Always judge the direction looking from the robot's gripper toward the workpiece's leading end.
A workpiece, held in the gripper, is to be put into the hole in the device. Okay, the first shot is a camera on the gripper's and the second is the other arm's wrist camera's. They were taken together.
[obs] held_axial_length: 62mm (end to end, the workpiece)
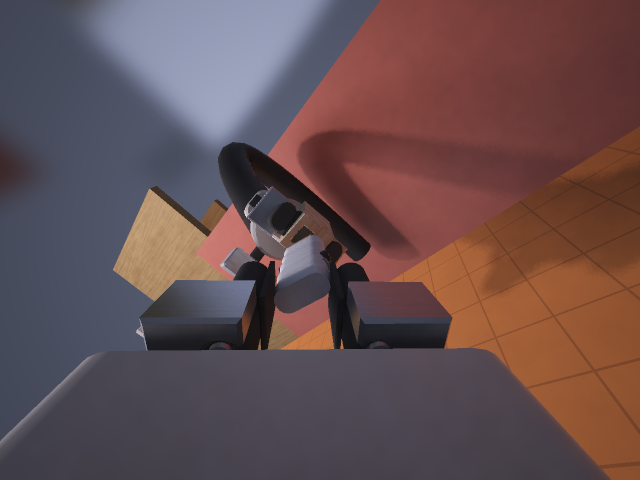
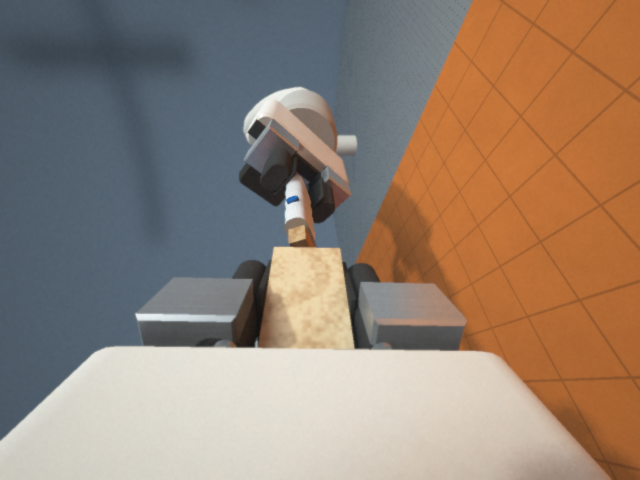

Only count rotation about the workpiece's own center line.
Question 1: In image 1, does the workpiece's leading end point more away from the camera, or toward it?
away
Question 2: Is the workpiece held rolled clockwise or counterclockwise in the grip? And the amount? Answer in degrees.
counterclockwise, 30.8 degrees
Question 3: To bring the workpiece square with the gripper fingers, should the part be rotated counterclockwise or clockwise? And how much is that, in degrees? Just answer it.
clockwise, 30.8 degrees
